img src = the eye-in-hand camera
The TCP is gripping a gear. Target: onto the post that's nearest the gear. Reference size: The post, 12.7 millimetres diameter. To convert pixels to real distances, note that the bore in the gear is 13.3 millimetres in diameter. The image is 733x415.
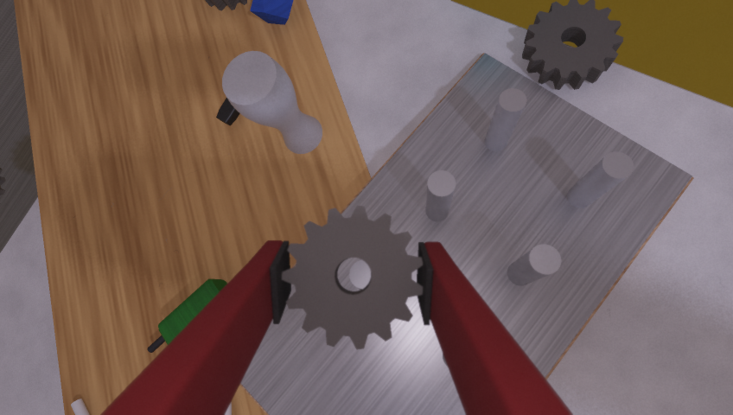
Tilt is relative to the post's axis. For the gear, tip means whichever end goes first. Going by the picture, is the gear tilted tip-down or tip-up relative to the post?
tip-up
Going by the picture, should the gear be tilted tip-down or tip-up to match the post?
tip-down
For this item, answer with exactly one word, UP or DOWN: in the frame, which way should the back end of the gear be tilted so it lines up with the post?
UP
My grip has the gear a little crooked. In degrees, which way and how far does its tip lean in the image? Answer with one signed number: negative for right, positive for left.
7°
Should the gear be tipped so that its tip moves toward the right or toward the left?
Its tip should move toward the right.
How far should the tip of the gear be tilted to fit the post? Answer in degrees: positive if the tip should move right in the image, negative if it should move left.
+7°
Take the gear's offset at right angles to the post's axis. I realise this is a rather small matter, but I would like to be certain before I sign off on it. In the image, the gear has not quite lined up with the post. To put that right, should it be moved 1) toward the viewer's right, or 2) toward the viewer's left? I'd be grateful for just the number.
1
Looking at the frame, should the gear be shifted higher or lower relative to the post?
Higher
